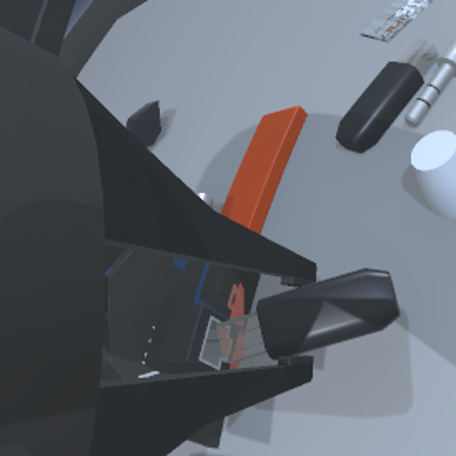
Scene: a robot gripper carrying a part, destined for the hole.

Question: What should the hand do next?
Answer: Tilt the part's back end 13.9° down in the image and 26.1° towards the camera, pivoting on its tip. Turn it 22.3° clockwise, as seen from its back end. Move the part 1.0 mm towards the camera. Then slide it straight in.
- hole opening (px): (214, 343)
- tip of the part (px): (223, 344)
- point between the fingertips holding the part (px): (309, 322)
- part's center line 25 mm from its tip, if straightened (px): (281, 342)
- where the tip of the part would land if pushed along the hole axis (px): (217, 344)
